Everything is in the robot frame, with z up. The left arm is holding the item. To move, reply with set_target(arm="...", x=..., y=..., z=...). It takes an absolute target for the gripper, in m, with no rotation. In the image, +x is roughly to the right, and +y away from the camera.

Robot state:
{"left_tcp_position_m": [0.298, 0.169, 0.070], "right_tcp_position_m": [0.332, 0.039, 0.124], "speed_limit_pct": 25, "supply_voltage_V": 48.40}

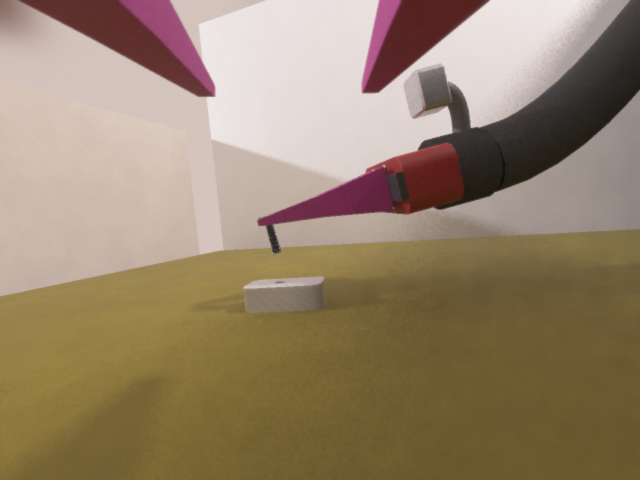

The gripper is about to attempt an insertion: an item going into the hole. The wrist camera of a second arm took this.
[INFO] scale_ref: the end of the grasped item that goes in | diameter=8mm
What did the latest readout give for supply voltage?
48.40 V
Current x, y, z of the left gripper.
[0.298, 0.169, 0.070]
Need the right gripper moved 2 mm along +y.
set_target(arm="right", x=0.332, y=0.041, z=0.124)
